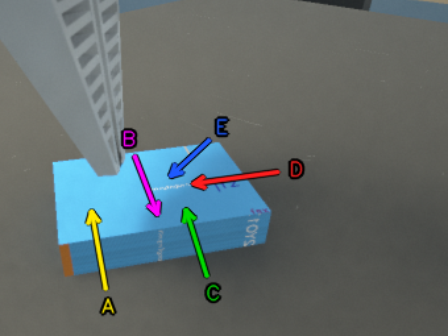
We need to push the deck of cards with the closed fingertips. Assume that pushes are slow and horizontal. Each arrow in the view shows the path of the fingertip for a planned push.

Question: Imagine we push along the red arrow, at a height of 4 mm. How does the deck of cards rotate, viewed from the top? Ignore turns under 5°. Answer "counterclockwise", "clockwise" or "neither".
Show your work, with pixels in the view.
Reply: The push goes from (277, 172) to (193, 183).
In the view, it goes mostly left.
The center of mass is at (152, 200). Projected to the push's height, it's at (152, 208).
The push's line passes above the center of mass.
Pushing left, above the center of mass, turns it counterclockwise.
Answer: counterclockwise
